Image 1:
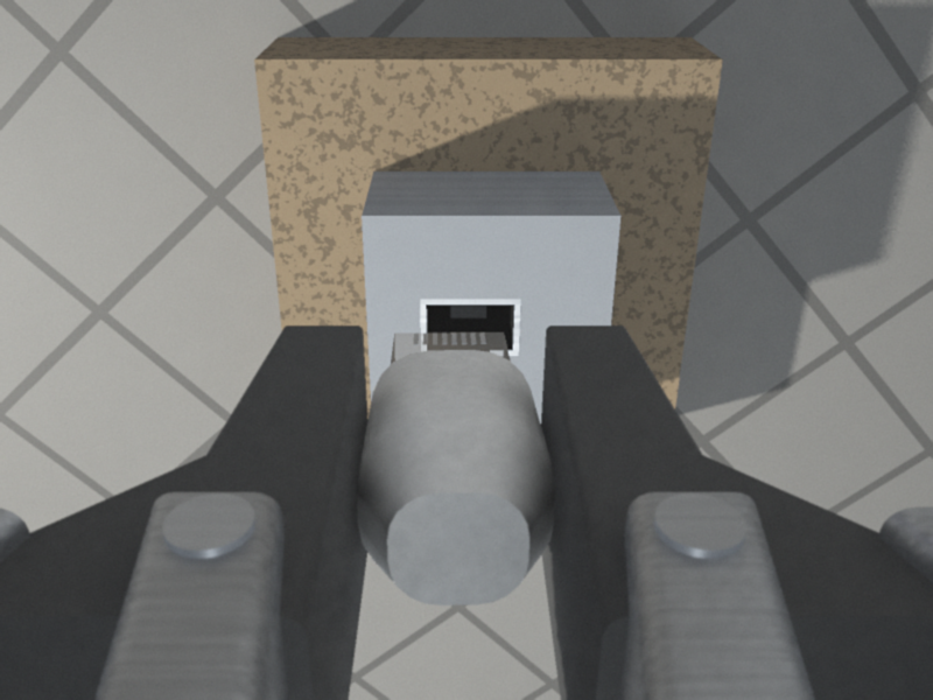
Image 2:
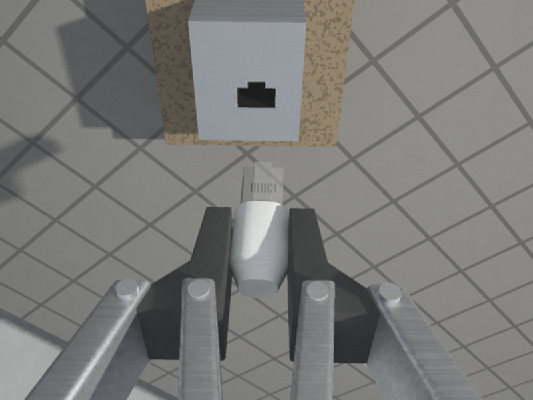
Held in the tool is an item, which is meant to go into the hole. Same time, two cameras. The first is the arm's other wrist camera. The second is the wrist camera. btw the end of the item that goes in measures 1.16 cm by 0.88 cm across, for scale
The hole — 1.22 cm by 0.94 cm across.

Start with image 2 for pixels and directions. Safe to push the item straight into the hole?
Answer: No. Swing the item's back end 9.0 deg toward the camera, pivoting on its tip. Shift the item 3.0 mm left and 9.4 mm toward the camera. Then slide it straight in.
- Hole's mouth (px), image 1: x=470, y=327
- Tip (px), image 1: x=449, y=361
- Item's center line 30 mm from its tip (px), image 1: x=455, y=495
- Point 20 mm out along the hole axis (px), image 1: x=472, y=403
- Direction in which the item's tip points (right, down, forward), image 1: [-0.02, -0.33, 0.94]
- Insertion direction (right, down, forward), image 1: [0.00, -0.47, 0.88]
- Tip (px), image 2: x=263, y=174
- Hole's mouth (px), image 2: x=256, y=98
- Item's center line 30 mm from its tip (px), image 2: x=259, y=262
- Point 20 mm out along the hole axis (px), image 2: x=254, y=133
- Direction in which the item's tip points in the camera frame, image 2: [0.04, -0.77, 0.64]
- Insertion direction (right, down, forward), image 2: [0.02, -0.66, 0.75]
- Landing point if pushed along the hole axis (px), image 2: x=264, y=123
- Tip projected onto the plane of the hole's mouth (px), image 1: x=450, y=264
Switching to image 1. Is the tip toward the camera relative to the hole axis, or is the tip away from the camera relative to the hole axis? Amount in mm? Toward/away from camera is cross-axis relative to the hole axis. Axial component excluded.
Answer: Toward, 9.5 mm
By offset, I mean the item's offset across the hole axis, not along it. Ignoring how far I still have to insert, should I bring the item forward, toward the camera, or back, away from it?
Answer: I should bring it back.
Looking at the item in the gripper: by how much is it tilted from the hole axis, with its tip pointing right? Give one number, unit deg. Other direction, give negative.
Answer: -1.4
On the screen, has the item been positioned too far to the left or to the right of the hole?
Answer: It has been positioned too far to the left.
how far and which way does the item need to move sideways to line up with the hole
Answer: 2.6 mm right
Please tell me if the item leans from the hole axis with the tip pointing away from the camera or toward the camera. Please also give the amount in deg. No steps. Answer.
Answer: Away, 8.9 deg
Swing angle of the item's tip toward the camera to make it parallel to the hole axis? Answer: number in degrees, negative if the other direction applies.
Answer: 8.9
